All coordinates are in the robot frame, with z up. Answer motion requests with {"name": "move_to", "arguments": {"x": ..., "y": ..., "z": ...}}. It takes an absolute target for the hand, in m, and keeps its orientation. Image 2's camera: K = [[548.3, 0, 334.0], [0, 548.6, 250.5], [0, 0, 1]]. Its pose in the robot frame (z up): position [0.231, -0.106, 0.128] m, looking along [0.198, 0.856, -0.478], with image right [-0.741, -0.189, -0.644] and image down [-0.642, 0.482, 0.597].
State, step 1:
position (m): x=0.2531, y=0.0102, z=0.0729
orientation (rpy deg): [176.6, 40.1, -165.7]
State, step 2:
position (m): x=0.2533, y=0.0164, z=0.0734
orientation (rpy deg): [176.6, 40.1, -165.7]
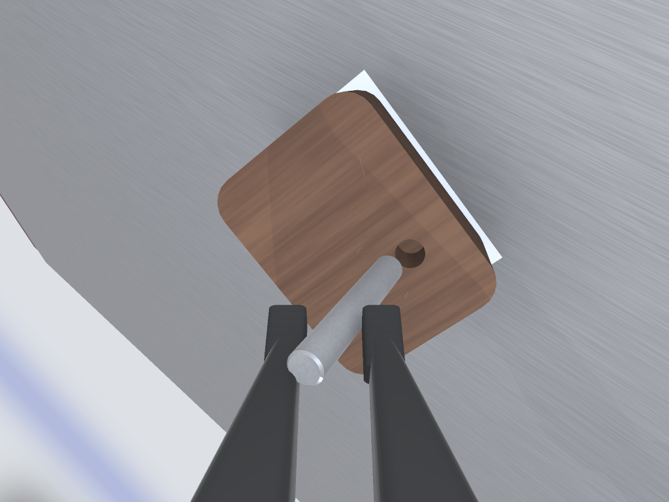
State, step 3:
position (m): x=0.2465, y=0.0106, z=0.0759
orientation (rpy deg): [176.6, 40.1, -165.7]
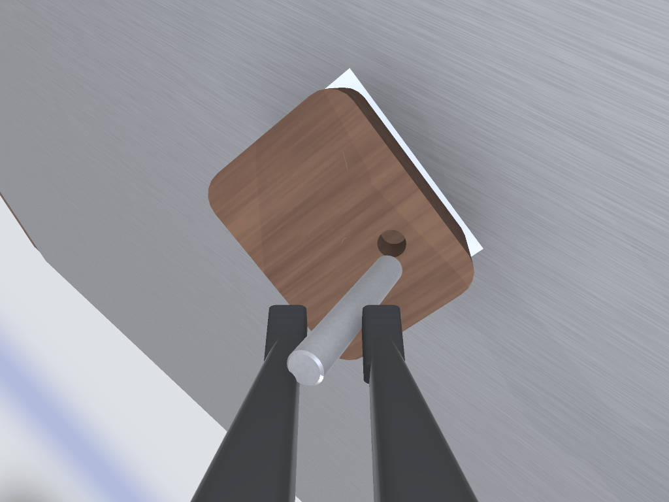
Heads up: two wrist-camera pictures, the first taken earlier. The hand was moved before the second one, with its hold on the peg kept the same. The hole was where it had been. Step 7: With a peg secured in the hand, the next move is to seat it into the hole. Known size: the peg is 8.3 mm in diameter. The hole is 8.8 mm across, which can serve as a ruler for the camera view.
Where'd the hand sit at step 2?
x=0.2533, y=0.0164, z=0.0734
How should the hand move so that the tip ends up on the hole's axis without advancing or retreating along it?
{"name": "move_to", "arguments": {"x": 0.2488, "y": 0.0075, "z": 0.0740}}
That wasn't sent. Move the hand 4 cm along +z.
{"name": "move_to", "arguments": {"x": 0.2465, "y": 0.0106, "z": 0.1159}}
